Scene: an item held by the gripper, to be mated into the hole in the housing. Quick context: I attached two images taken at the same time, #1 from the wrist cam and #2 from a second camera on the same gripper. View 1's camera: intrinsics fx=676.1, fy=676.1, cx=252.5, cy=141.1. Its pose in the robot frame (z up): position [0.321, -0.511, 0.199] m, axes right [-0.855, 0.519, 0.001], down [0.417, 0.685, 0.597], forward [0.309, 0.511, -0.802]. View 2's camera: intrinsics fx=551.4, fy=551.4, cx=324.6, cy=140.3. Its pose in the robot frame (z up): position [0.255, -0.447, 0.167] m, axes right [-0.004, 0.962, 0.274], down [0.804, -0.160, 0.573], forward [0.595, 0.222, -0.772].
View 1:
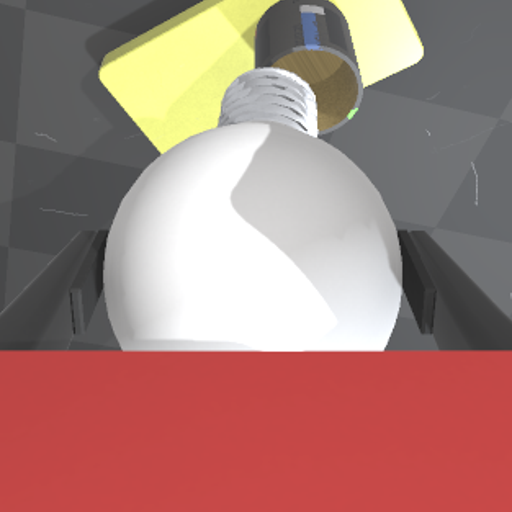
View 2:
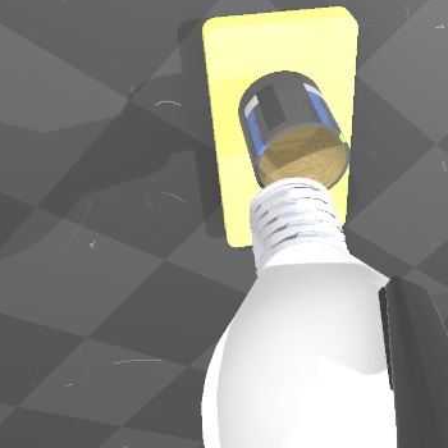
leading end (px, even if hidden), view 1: [269, 107]
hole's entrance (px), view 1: [308, 92]
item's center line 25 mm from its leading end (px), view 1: [263, 163]
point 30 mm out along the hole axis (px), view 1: [317, 160]
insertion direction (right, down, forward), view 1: [0.00, -0.60, 0.80]
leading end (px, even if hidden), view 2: [290, 206]
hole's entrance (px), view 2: [303, 163]
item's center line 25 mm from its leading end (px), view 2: [306, 274]
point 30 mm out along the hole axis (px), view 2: [331, 233]
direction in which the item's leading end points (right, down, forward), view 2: [-0.21, -0.62, 0.75]
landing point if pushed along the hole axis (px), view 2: [284, 190]
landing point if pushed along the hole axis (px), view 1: [269, 91]
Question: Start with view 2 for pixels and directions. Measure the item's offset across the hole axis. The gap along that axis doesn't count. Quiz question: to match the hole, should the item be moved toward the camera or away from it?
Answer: Toward it
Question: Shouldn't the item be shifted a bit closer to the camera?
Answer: Yes
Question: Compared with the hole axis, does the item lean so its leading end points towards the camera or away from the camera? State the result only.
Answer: towards
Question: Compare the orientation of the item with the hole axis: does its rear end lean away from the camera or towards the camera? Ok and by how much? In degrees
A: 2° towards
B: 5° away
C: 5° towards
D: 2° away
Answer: D
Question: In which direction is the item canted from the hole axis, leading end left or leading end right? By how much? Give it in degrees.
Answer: 4° right
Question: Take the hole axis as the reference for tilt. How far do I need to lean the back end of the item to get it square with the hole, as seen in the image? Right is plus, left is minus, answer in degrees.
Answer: 4°
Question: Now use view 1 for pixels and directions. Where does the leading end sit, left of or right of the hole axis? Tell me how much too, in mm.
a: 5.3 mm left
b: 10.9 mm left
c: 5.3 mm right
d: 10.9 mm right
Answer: b
